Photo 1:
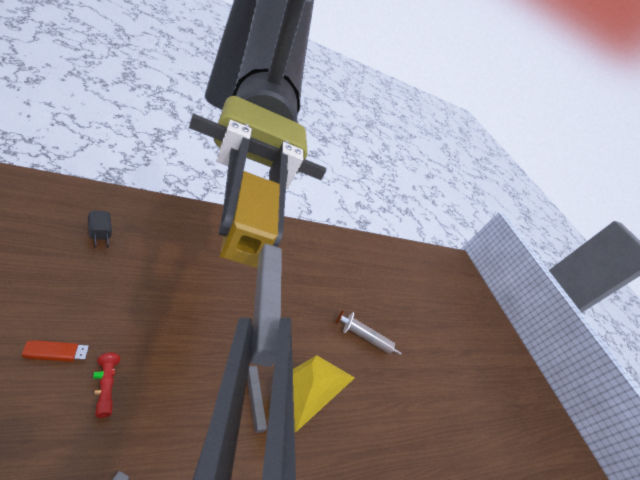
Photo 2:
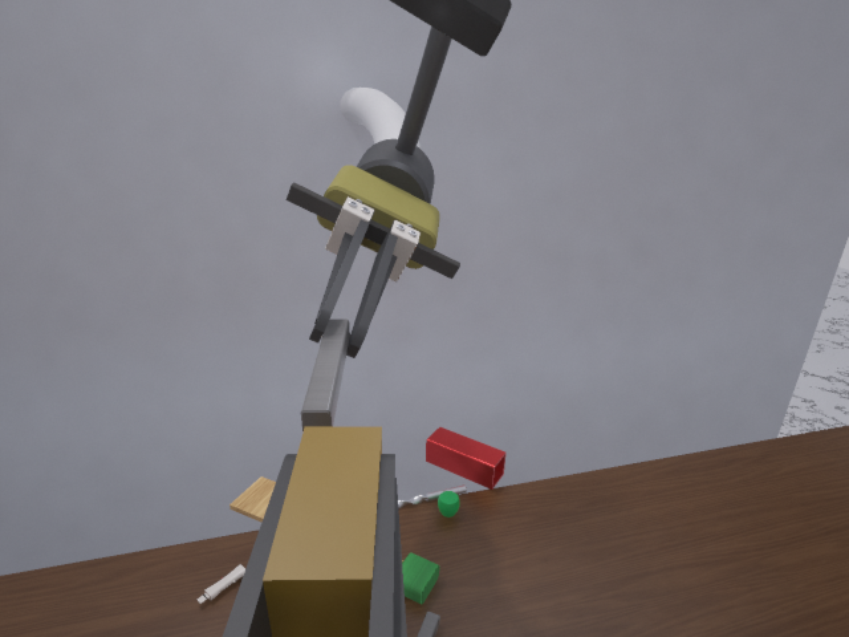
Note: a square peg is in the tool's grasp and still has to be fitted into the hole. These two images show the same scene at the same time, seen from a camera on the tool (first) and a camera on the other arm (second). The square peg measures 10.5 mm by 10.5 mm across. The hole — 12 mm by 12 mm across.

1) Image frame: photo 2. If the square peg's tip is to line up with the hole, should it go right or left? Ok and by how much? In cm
1.2 cm right

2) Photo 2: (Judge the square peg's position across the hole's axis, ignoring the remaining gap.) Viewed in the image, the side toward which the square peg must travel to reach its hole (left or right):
Right

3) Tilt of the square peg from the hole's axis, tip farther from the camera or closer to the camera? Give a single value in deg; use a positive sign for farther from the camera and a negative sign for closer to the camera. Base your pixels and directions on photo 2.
1

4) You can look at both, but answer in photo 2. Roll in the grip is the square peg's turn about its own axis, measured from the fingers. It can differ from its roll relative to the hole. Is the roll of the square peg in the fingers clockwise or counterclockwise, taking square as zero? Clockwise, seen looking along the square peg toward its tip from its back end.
Clockwise

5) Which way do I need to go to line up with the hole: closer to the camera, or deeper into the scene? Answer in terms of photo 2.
Deeper into the scene.

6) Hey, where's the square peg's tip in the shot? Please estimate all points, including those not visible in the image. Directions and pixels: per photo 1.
(270, 252)

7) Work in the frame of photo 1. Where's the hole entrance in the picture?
(248, 245)

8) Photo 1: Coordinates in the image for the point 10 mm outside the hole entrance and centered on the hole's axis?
(247, 257)

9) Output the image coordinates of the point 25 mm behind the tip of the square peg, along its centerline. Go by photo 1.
(268, 284)

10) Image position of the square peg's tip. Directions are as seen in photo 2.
(316, 423)

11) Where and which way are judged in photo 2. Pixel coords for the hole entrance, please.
(346, 449)

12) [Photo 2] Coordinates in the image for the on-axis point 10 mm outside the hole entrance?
(349, 430)

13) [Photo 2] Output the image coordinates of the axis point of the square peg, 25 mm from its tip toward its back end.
(326, 381)

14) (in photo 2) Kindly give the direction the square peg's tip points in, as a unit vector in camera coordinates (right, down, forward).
[0.04, 0.47, -0.88]

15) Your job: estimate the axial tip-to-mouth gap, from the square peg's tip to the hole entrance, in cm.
0.7

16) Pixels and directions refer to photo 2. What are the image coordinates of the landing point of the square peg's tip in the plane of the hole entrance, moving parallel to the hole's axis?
(313, 436)

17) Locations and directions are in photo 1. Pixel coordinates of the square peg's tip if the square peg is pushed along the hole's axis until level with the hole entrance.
(270, 243)

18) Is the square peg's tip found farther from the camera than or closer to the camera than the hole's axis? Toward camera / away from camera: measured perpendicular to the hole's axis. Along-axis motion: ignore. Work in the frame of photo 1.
Closer

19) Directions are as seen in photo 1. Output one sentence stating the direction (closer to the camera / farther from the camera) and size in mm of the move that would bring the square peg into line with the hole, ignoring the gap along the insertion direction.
Move it 3 mm farther from the camera.
